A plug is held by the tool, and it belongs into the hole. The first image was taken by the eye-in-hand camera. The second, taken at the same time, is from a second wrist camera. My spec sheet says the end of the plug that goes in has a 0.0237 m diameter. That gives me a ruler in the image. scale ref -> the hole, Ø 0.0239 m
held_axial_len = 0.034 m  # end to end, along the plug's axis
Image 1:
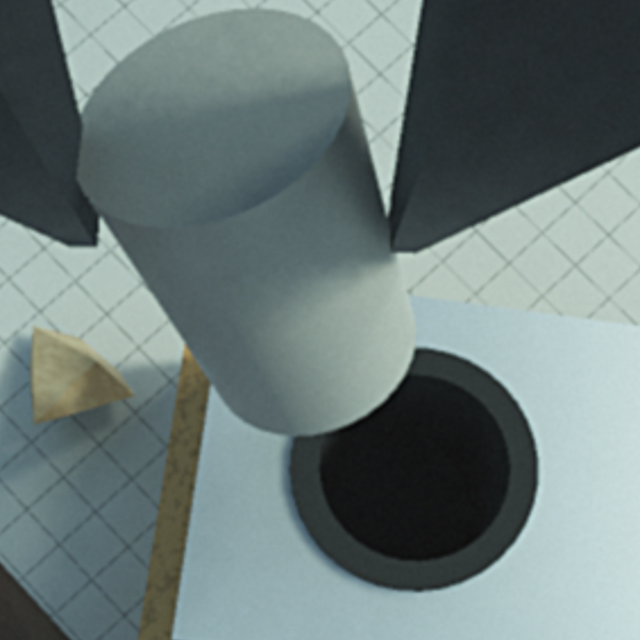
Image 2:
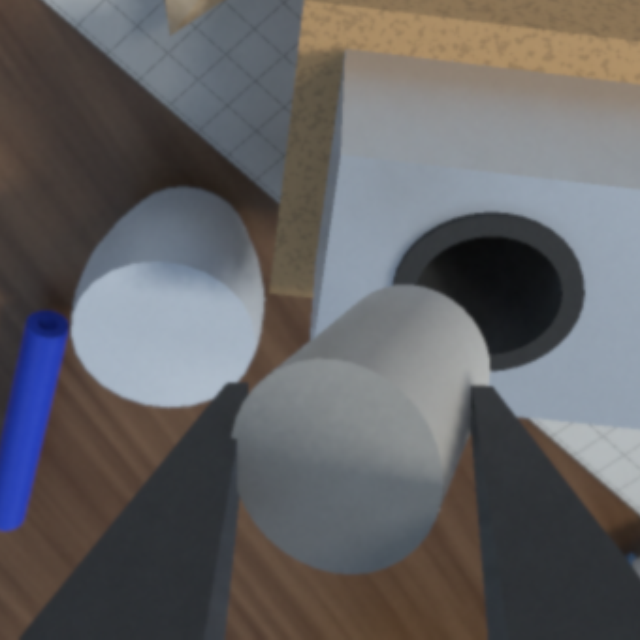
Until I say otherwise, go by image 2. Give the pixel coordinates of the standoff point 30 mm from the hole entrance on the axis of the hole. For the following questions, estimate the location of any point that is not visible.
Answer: (507, 430)
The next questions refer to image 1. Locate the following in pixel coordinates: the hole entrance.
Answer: (414, 466)
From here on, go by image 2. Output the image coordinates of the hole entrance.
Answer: (488, 297)
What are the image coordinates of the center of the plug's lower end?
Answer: (410, 363)
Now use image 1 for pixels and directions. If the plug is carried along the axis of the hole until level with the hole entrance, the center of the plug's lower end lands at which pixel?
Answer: (307, 403)
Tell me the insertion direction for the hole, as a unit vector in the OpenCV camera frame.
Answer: [0.00, 0.17, 0.99]
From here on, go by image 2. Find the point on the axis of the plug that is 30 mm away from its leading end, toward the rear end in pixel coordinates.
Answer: (345, 451)
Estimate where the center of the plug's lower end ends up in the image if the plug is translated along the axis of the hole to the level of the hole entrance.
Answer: (405, 256)
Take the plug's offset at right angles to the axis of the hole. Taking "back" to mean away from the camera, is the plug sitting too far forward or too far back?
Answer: too far forward
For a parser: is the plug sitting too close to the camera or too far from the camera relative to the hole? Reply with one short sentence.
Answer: It is too close to the camera.
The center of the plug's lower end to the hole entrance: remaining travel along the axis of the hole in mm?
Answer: 25 mm
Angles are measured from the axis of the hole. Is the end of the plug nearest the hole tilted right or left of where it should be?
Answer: right
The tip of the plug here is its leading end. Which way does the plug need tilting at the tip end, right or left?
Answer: Left
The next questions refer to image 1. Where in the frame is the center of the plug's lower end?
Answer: (312, 346)
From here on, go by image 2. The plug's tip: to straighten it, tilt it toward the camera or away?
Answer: Toward, by 22°.
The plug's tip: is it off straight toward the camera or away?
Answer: Away, by 22°.
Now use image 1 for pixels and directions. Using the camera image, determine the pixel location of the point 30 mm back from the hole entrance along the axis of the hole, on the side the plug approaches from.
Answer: (445, 410)
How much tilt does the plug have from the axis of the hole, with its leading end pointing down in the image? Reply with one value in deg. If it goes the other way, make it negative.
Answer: 20
